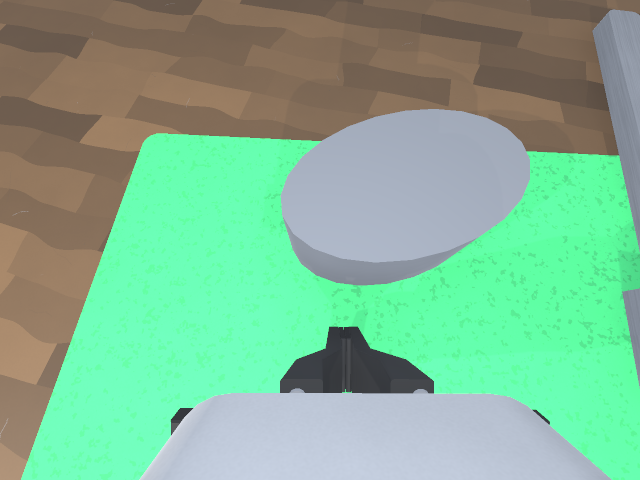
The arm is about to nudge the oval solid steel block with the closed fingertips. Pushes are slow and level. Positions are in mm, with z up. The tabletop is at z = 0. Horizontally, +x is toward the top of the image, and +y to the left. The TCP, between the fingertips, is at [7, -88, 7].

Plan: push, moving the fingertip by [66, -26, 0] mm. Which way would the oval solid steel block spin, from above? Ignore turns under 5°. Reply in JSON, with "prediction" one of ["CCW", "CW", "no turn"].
{"prediction": "no turn"}

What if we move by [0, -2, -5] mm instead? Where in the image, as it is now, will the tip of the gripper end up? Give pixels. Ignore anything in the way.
[346, 350]
